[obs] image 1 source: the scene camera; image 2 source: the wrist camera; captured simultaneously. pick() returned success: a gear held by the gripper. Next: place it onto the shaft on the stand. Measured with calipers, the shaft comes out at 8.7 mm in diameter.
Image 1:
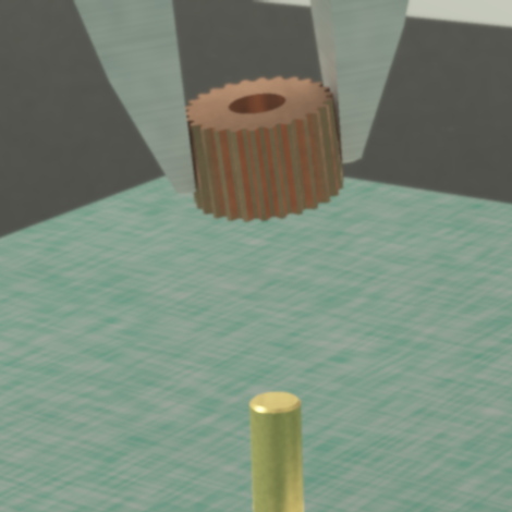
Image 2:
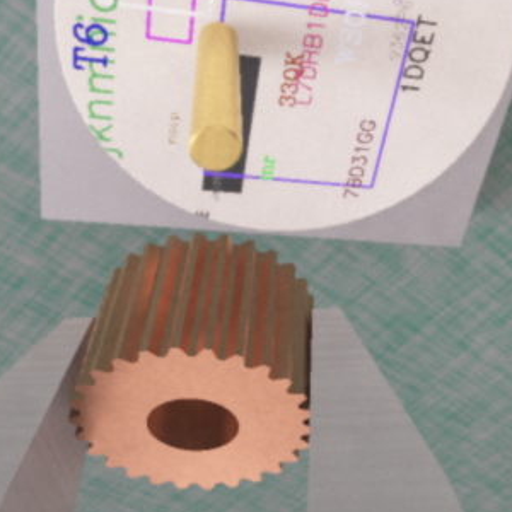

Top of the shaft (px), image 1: x=275, y=400
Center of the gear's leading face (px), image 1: x=269, y=191
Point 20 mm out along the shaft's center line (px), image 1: x=271, y=287
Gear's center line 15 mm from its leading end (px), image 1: x=257, y=104
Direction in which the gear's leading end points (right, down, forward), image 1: [0.14, 0.90, 0.42]
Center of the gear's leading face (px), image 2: x=211, y=308
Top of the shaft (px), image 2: x=215, y=150
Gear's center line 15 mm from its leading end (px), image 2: x=193, y=424
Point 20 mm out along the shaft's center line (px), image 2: x=213, y=224
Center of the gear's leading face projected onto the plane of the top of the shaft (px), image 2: x=215, y=150
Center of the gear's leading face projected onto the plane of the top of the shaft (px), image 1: x=275, y=400
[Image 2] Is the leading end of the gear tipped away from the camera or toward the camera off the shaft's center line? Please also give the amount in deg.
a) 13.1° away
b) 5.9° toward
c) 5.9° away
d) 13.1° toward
b
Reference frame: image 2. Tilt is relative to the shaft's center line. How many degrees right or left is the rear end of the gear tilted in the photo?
5.9° left.
